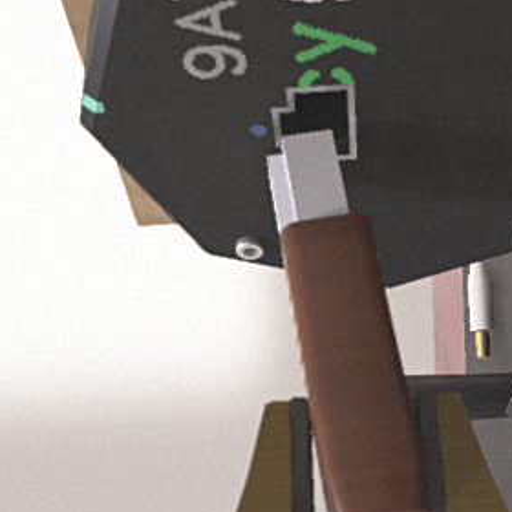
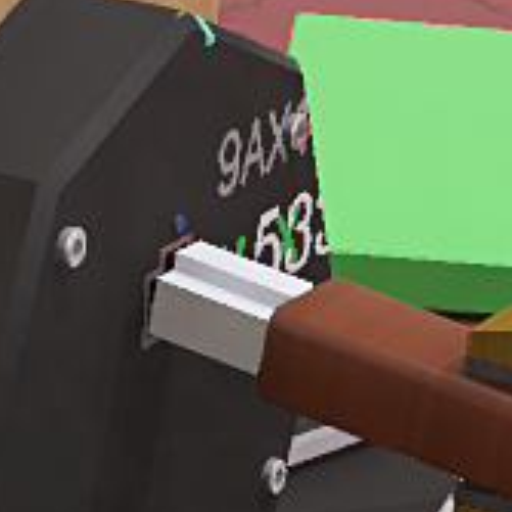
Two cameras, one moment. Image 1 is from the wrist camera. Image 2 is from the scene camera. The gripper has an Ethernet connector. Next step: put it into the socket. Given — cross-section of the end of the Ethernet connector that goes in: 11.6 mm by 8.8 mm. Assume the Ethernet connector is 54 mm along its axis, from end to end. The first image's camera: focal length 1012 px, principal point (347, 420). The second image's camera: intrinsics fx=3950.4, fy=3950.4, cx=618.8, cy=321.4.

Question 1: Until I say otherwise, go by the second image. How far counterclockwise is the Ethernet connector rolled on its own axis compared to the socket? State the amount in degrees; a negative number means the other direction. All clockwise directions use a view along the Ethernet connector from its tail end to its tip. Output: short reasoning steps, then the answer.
Across its tip, its midline runs from (171, 327) to (184, 255)
Matched to the socket, that would run from (171, 327) to (184, 255)
So it's rolled about 0°
So: 0

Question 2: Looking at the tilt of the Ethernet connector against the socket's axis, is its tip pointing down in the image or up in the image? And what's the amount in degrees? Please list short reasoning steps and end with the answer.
Tip at (178, 291)
30 mm back along its center line: (414, 382)
If it were straight, that would be at (423, 347)
The difference has a component of 35.6 px down in the image
At about 9.25 px/mm, that's 35.6 / 9.25 = 3.8 mm
Its tail end leans asin(3.8 / 30) = 7° that way, so its tip points up in the image
So: 7° up

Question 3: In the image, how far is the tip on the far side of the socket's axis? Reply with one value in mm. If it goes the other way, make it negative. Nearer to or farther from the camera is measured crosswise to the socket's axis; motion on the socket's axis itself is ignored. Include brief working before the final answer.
The second image: tip at (178, 291), socket at (173, 296)
The first image: tip at (308, 161), socket at (322, 124)
Let g be the gap along the axis, d the offset away from the second image's camera, and s the offset downward in the second image
s ≈ -0.6 mm
In the second image it looks 0.4 mm out along the axis: 0.9 g + 0.44 d = 0.4
In the first image it looks 4.7 mm out along the axis: 0.72 g - 0.65 d + 0.25 s = 4.7
Solving: g = 2.7 mm, d = -4.5 mm
So: -4.5
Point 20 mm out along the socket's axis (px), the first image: (328, 244)
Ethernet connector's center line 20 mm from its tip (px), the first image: (332, 283)
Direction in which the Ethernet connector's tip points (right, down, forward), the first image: [-0.17, -0.89, 0.43]
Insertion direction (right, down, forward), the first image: [-0.05, -0.88, 0.47]
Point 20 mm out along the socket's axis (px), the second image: (333, 333)
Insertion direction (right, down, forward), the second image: [-0.92, -0.21, 0.33]
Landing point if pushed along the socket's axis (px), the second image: (157, 286)
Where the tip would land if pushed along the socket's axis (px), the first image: (307, 146)

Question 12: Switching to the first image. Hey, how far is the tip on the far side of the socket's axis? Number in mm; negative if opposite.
4.1

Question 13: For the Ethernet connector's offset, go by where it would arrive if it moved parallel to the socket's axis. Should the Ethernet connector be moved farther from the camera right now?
No

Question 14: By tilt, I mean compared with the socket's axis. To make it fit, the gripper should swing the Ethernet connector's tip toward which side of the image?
Right

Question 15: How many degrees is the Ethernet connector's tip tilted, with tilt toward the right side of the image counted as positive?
-7°
